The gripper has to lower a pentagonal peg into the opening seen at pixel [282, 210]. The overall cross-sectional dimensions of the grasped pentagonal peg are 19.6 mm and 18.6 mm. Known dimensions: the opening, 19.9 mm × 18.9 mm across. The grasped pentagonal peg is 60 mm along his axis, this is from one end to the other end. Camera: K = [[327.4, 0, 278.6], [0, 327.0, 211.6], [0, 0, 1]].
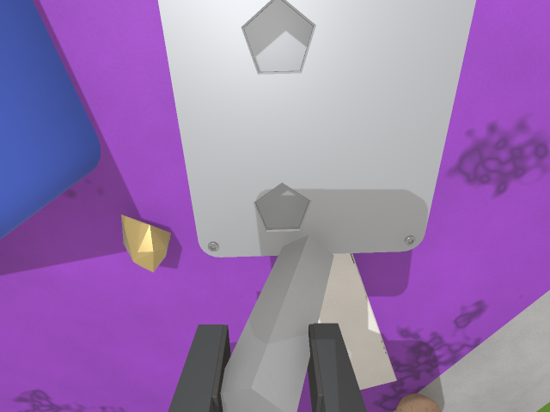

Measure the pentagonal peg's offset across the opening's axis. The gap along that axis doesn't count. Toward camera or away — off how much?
19.0 mm away from the camera.

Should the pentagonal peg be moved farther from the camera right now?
No

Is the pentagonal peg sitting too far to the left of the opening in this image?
No

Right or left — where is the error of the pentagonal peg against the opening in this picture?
Right

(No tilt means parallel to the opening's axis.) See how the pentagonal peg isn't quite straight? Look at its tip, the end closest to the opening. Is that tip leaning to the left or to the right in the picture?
Right

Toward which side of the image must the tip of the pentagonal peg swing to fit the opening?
Left

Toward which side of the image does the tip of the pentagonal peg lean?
Right
